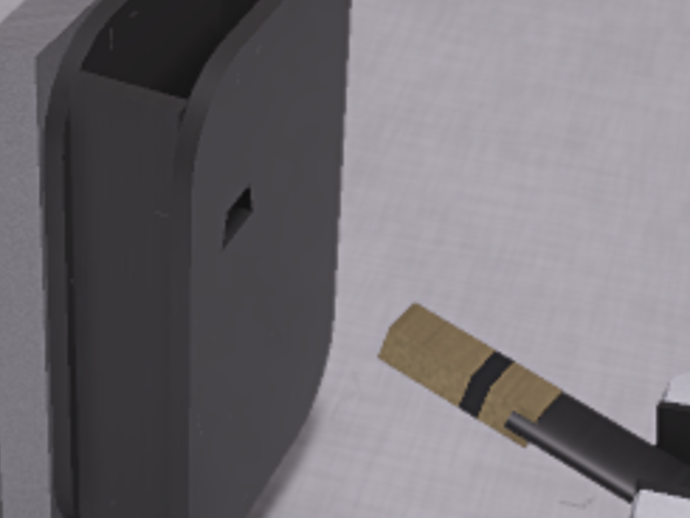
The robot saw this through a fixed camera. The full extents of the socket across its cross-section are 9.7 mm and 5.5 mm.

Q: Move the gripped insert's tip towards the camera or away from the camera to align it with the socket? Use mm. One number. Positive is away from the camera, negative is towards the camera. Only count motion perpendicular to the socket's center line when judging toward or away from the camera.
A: 9.4

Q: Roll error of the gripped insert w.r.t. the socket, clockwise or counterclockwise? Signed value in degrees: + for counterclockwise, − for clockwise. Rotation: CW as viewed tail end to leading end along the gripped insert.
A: -1.1
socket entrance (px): (237, 214)
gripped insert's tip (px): (398, 326)
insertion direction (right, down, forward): [-0.92, -0.23, 0.32]
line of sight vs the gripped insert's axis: 74.7 degrees
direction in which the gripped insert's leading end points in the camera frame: [-0.82, -0.44, 0.37]
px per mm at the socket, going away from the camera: 2.5

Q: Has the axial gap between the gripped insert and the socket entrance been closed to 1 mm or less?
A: no
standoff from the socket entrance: 27.3 mm
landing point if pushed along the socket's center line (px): (197, 264)
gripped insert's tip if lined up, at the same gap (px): (433, 272)
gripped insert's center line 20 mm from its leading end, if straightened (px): (554, 375)
